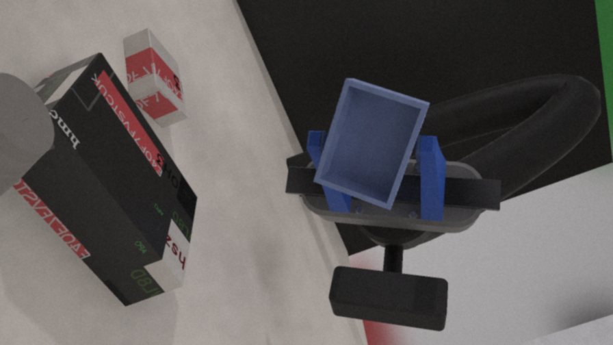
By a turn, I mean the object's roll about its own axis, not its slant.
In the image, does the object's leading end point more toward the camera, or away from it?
toward
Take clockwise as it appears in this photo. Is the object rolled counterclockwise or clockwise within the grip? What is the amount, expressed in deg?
clockwise, 16 degrees
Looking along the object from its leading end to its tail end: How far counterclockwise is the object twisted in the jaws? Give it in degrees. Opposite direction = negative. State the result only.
-16
